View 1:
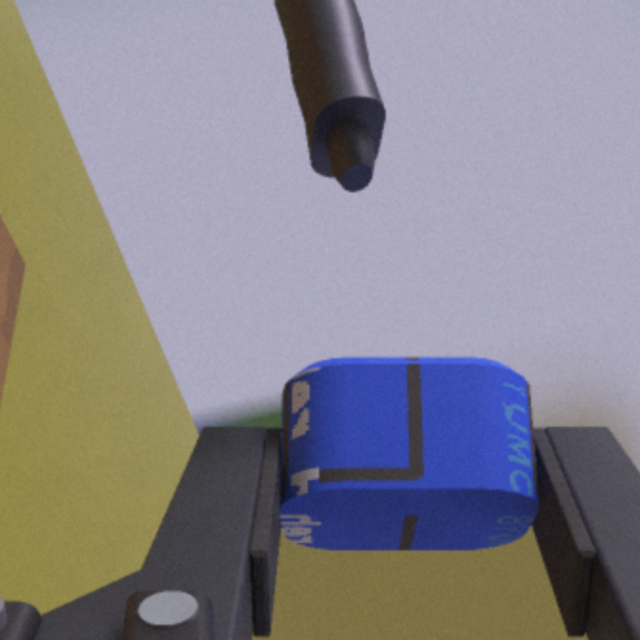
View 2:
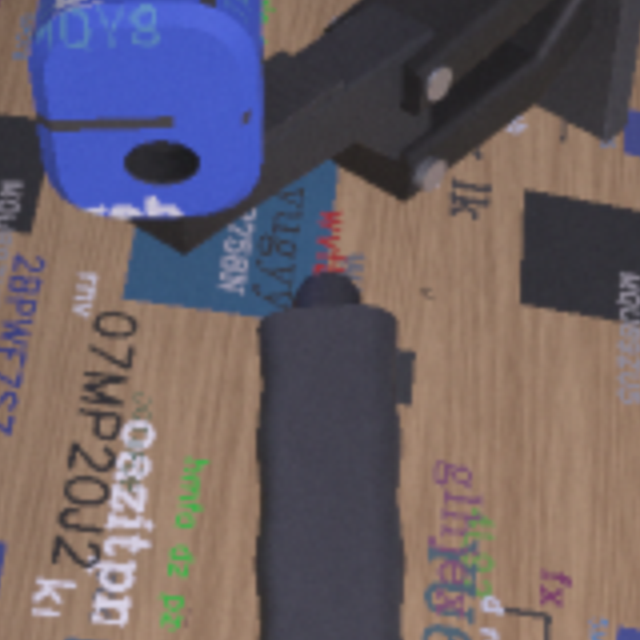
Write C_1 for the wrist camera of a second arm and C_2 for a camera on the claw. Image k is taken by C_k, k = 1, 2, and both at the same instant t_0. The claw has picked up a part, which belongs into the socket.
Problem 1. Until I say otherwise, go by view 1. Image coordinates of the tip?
x=357, y=178

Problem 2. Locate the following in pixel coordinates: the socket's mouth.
x=361, y=389

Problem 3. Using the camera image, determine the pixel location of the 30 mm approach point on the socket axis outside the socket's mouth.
x=359, y=178

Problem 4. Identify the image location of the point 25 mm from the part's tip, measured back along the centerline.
x=314, y=5

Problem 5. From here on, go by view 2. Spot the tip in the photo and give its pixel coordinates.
x=327, y=282

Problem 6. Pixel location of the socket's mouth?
x=161, y=163

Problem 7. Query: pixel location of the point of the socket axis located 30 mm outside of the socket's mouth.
x=142, y=377

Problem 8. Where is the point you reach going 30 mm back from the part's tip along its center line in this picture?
x=329, y=566

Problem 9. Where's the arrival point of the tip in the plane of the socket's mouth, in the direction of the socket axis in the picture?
x=326, y=165

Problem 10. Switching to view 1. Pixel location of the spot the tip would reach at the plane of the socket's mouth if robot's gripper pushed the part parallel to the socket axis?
x=358, y=318

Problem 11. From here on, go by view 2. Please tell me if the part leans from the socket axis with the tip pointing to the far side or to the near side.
Near side

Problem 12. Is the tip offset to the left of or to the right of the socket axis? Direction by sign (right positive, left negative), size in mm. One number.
17

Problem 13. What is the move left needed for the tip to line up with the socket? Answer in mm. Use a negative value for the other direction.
17
